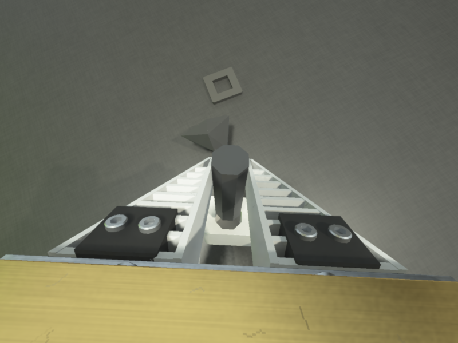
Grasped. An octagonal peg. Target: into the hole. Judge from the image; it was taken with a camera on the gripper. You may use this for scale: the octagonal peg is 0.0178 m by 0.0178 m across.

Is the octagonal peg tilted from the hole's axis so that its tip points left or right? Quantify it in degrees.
0 deg

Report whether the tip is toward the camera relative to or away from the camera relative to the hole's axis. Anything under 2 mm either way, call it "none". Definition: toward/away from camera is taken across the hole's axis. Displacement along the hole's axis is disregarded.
none

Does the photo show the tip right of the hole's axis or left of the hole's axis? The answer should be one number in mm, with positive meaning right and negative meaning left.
0
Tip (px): [228, 208]
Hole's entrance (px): [228, 216]
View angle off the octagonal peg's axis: 23 deg
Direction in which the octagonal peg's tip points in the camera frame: [-0.02, 0.56, 0.83]
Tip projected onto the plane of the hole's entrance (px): [227, 214]
